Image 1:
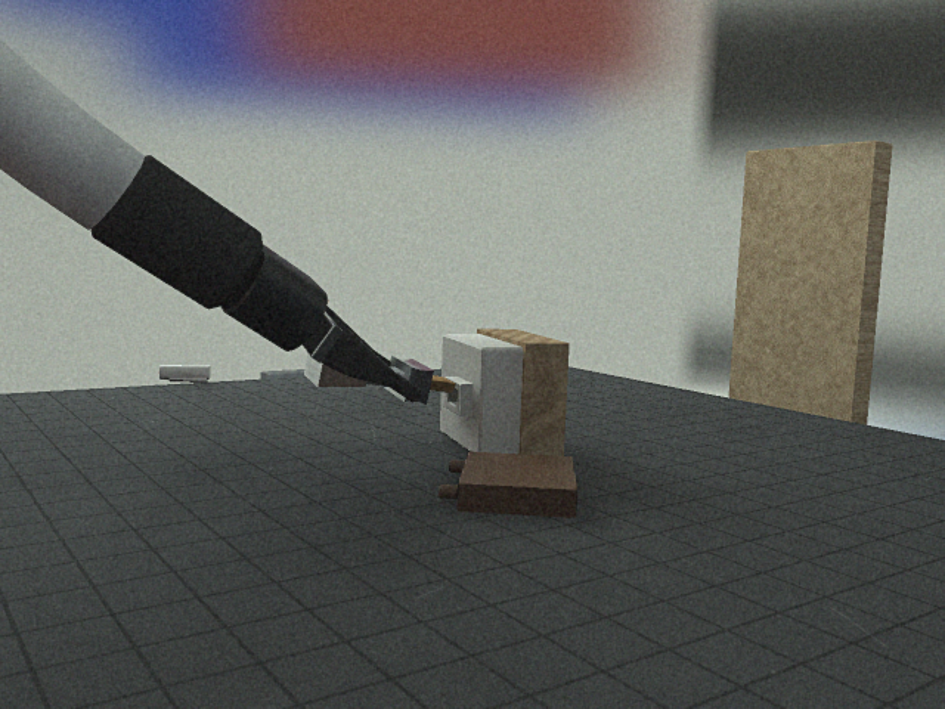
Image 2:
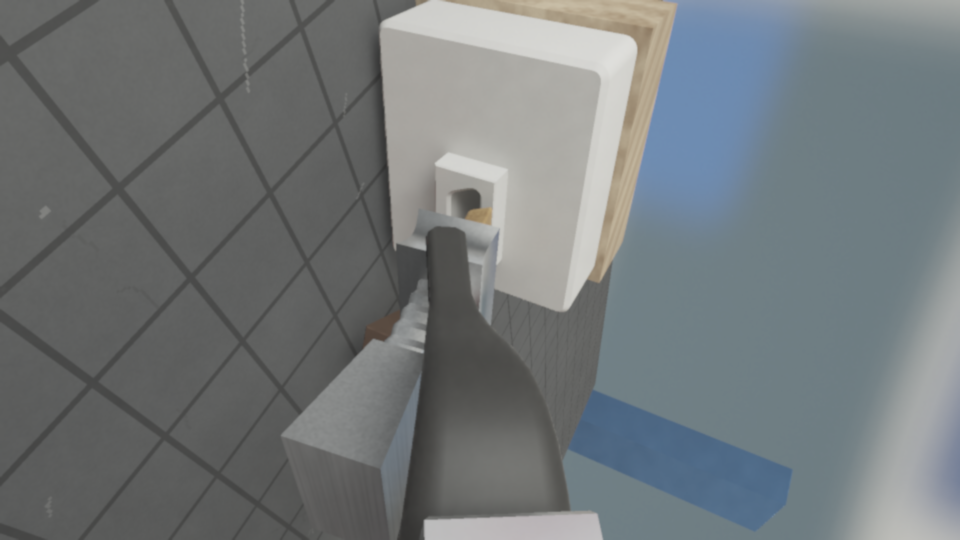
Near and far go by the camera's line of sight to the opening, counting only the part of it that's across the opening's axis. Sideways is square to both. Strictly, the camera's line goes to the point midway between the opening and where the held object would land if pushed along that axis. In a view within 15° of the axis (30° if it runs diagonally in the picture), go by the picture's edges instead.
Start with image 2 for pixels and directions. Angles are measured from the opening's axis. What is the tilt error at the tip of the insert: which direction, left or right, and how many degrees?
Left, 10°
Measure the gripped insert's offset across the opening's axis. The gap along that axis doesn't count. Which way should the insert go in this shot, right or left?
It should go left.
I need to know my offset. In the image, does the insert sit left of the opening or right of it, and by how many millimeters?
Right of it, 5 mm
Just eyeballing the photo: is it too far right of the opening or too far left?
It's too far right.
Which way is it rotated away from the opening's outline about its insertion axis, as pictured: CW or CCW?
CW
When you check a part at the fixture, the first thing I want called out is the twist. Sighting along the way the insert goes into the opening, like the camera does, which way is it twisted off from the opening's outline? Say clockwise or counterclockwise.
clockwise
